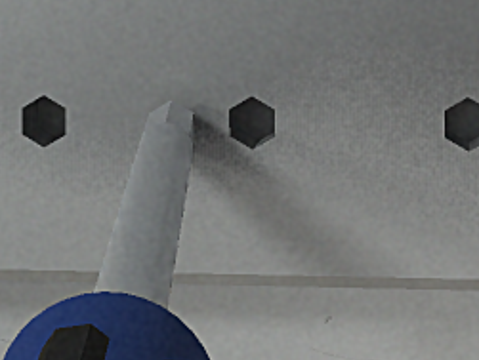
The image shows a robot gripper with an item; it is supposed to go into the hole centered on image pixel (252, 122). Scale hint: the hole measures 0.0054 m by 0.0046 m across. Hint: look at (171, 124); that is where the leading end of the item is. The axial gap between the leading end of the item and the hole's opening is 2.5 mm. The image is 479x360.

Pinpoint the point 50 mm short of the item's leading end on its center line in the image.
(131, 296)
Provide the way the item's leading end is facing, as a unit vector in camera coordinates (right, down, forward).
[0.01, -0.02, 1.00]
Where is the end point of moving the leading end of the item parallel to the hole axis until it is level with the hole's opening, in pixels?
(176, 121)
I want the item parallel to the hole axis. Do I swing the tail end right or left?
left
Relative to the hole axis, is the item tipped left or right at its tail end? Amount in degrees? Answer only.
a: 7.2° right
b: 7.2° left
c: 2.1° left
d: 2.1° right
a
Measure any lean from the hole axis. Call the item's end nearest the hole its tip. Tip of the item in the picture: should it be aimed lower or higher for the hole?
lower
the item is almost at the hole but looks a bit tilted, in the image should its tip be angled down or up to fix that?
its tip should be angled down.
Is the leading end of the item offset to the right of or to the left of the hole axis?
left
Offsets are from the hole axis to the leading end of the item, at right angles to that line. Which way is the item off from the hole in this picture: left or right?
left
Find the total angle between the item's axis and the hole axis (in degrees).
8.8°
